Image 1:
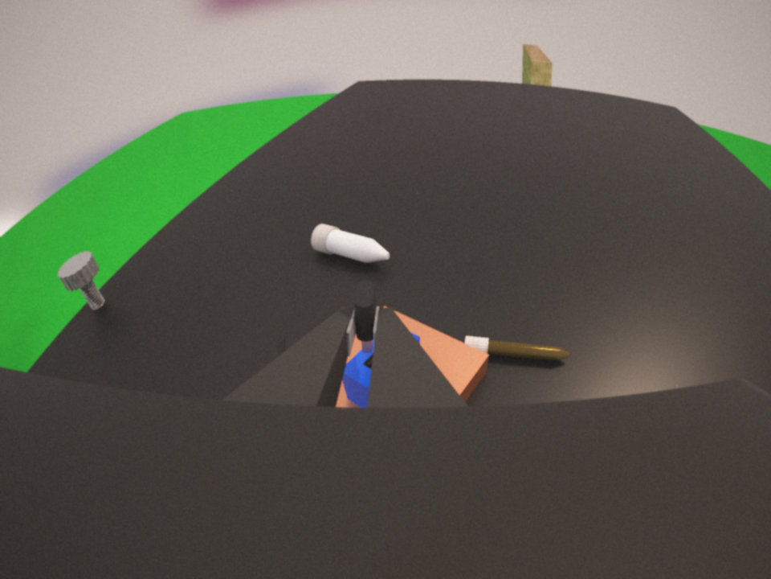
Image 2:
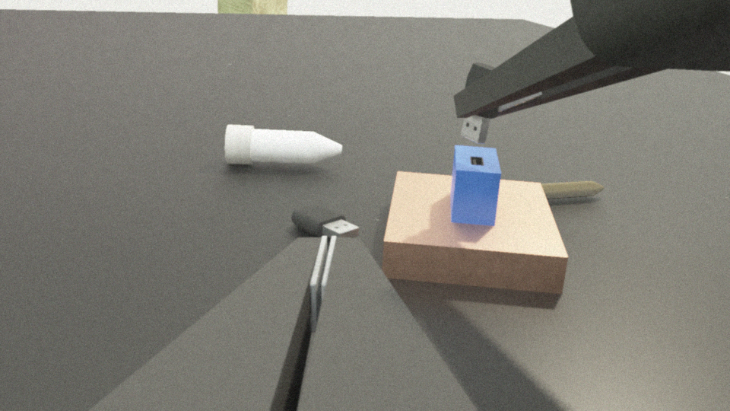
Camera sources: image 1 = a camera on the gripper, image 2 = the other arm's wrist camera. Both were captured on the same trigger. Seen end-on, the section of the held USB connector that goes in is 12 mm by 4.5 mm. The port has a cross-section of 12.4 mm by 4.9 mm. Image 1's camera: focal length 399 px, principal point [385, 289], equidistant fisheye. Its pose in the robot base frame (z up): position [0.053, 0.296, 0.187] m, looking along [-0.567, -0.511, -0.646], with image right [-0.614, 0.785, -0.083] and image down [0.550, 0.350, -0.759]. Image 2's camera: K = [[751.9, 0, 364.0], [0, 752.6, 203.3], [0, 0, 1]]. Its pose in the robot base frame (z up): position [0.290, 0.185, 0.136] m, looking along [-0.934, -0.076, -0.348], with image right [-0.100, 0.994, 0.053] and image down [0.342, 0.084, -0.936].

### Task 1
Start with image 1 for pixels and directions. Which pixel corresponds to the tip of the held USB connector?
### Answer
[367, 342]
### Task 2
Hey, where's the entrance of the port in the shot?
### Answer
[375, 358]
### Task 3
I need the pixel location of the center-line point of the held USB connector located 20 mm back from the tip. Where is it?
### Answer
[365, 313]
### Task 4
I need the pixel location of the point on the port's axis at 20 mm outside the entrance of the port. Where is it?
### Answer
[371, 329]
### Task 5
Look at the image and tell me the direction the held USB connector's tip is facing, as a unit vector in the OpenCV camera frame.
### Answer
[0.00, 0.72, 0.69]
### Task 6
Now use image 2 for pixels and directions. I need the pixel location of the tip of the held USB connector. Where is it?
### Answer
[472, 139]
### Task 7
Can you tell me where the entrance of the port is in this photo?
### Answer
[476, 160]
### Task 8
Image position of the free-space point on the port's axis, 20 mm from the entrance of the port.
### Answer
[481, 116]
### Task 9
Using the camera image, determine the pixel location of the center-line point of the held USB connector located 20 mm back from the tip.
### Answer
[482, 94]
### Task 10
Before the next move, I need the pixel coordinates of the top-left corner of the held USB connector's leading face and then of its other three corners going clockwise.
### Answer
[460, 135], [468, 134], [485, 143], [477, 143]
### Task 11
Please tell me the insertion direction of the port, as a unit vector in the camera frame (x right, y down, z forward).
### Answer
[-0.05, 0.94, 0.35]
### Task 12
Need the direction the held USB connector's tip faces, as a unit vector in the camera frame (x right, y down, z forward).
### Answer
[-0.15, 0.92, 0.35]
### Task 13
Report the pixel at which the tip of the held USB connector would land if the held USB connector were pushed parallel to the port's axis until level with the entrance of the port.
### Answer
[470, 161]
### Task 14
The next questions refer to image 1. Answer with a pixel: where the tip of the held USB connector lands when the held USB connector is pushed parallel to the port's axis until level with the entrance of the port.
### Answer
[369, 356]
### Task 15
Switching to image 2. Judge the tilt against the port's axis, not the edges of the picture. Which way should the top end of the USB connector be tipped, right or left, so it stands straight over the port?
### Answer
It should be tipped left.
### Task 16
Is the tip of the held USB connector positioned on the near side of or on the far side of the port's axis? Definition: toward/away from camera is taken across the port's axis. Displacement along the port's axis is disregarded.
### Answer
near side
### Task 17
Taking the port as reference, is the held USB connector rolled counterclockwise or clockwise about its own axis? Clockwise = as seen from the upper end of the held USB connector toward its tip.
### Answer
counterclockwise
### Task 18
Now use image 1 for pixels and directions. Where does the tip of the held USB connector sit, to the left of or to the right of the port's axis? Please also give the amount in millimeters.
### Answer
left, 2.7 mm
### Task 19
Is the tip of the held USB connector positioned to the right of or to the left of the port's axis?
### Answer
left
